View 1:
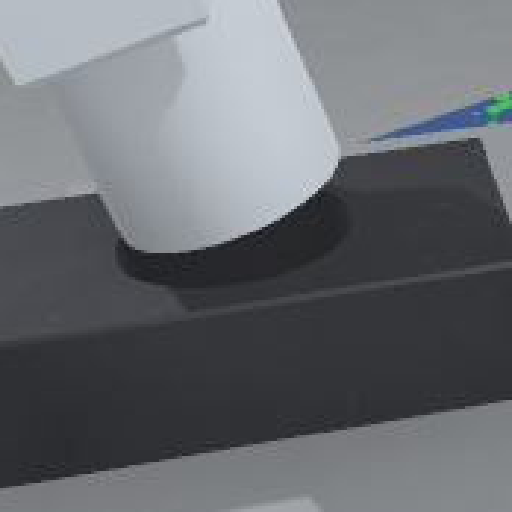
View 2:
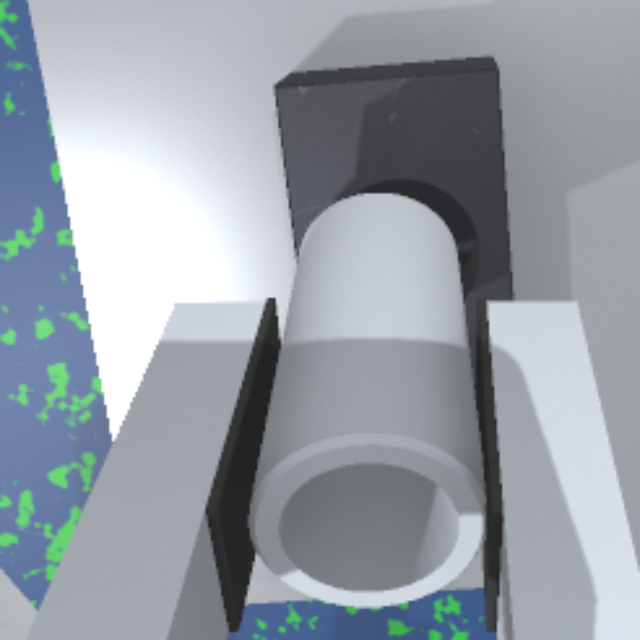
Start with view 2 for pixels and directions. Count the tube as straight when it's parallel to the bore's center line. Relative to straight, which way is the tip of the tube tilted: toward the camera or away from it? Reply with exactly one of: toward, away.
toward
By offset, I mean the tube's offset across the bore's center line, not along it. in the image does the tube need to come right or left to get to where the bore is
right
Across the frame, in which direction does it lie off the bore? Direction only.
left
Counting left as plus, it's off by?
4 mm
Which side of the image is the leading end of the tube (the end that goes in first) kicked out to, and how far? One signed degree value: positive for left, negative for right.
4.6°
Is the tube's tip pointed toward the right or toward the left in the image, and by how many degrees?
Toward the left, 4.6°
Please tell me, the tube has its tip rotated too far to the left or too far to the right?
Too far to the left.
